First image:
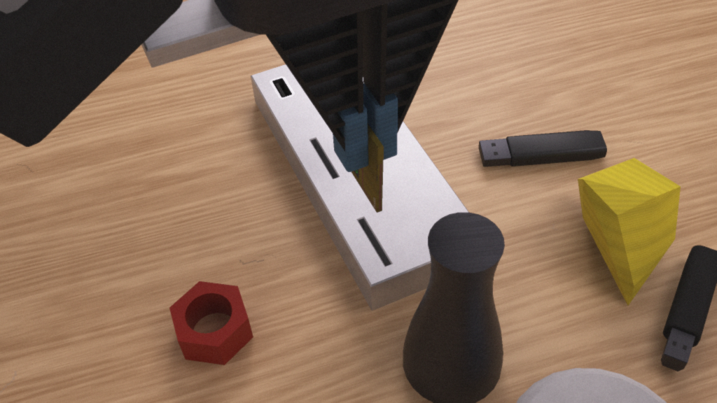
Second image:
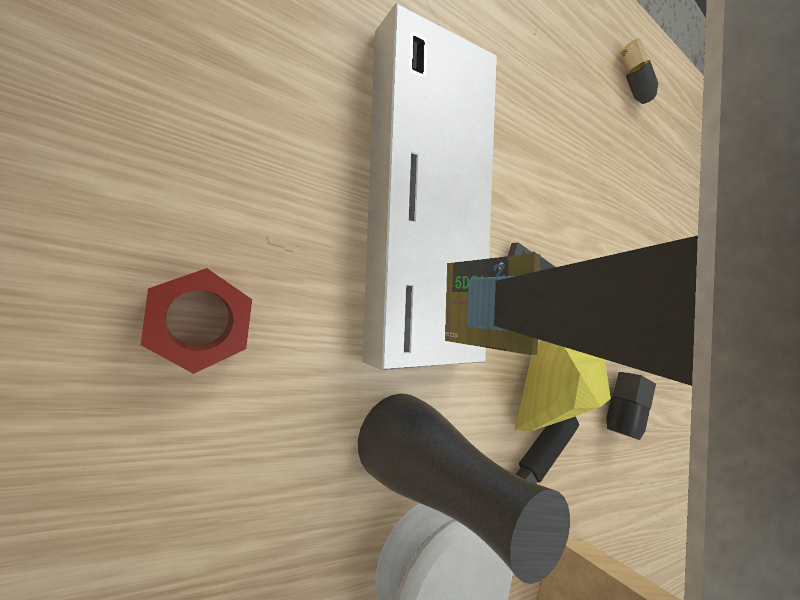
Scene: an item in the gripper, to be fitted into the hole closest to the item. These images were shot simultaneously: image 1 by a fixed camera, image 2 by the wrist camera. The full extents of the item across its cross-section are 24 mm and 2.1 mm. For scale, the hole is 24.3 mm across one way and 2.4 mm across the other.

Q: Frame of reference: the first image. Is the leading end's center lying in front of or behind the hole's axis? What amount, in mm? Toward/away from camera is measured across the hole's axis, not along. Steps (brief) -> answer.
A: The first image: leading end at (365, 189), hole at (374, 241)
The second image: leading end at (448, 302), hole at (408, 319)
Let g be the gap along the axis, d the offset away from the first image's camera, and s the offset to the right in the first image
s ≈ -2.7 mm
In the first image it looks 18.7 mm out along the axis: 0.61 g + 0.8 d + 0.01 s = 18.7
In the second image it looks -6.8 mm across the axis (down is positive): -0.95 d + 0.31 s = -6.8
Solving: g = 22.5 mm, d = 6.3 mm
Final answer: Behind, 6.3 mm

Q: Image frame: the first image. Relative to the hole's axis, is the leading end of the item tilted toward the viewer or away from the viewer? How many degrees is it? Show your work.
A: If it were straight, the item would be seen about 41° from end-on
It's seen about 42° from end-on
Its back end leans 42 - 41 = 1° away from the viewer, so its leading end points toward the viewer
Final answer: Toward, 1°

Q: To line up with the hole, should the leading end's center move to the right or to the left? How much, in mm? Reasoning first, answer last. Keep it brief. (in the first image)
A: Leading end at (365, 189), hole at (374, 241)
Gap along the axis ≈ 22.7 mm
Pushed straight in, it lands at (366, 228)
Its miss has a component of 7.1 px to the left
Scale that way ≈ 2.63 px/mm
Offset = 7.1 / 2.63 = 2.7 mm
Final answer: Right, 2.7 mm

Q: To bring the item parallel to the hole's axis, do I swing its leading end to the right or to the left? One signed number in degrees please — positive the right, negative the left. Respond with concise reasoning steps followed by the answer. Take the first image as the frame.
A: Leading end at (365, 189)
10 mm back along its center line: (365, 170)
If it were straight, that would be at (364, 170)
The difference has a component of 0.8 px to the right
At about 2.85 px/mm, that's 0.8 / 2.85 = 0.3 mm
Its back end leans asin(0.3 / 10) = 2° that way, so its leading end points to the left
Final answer: 2
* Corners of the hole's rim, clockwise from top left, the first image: (357, 219), (363, 217), (391, 263), (385, 265)
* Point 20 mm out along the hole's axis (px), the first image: (373, 207)
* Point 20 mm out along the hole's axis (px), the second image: (442, 323)
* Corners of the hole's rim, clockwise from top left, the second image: (406, 285), (412, 286), (410, 352), (404, 352)
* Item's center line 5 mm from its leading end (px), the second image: (459, 302)
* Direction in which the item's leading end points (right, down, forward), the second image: [-0.54, -0.01, 0.84]
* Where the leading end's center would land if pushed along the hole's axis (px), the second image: (409, 300)
